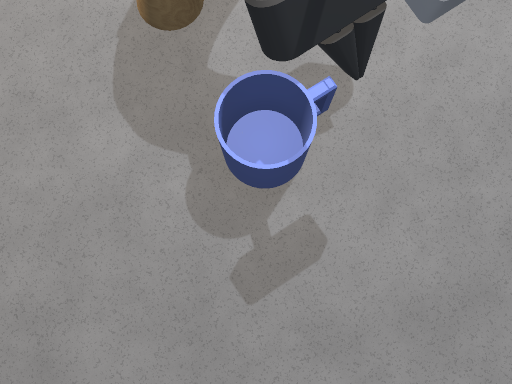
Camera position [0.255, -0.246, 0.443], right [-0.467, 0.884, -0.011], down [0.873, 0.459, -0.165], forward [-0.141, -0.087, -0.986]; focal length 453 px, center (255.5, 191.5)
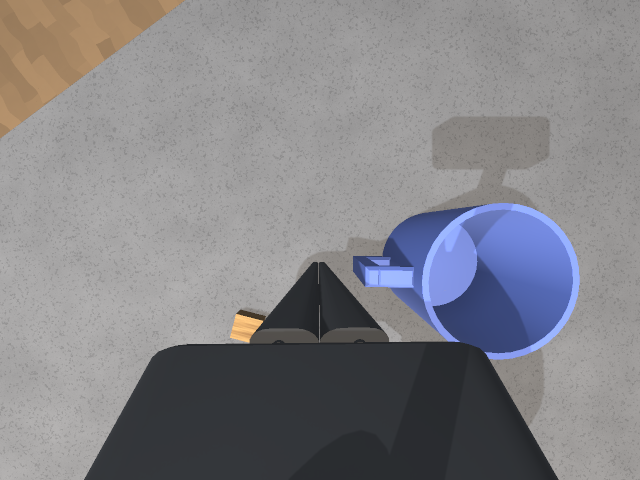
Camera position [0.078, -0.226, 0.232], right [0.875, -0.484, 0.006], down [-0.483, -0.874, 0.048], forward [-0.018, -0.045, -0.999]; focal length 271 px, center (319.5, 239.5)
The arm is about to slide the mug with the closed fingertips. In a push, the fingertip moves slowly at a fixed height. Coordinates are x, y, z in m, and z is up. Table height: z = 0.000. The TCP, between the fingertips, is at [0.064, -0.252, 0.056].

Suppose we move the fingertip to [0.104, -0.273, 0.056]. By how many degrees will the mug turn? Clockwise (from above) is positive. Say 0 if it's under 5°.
0

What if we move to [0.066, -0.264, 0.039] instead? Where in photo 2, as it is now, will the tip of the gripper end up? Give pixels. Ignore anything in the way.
[330, 281]

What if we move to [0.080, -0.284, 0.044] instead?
[360, 297]

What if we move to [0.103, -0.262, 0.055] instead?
[378, 255]

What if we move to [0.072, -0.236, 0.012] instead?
[318, 241]
